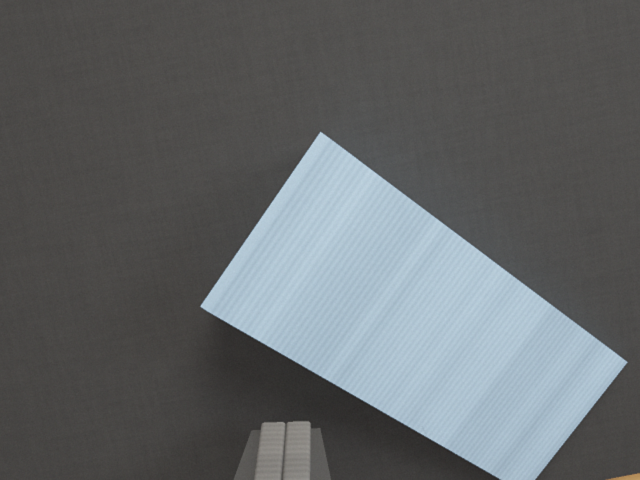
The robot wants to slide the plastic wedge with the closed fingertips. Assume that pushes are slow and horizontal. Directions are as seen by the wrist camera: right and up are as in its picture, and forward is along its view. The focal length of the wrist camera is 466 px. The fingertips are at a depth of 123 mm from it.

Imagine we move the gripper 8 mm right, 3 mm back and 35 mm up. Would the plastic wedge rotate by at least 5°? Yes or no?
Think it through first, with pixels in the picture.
The push goes from (287, 445) to (316, 316).
In the picture, it goes mostly up.
The center of mass is at (388, 301).
The push's line passes left of the center of mass.
Pushing up, left of the center of mass, turns it clockwise.
Answer: Yes

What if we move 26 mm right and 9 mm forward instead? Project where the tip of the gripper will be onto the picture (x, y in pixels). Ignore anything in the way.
(381, 431)

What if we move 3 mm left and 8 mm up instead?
(276, 414)
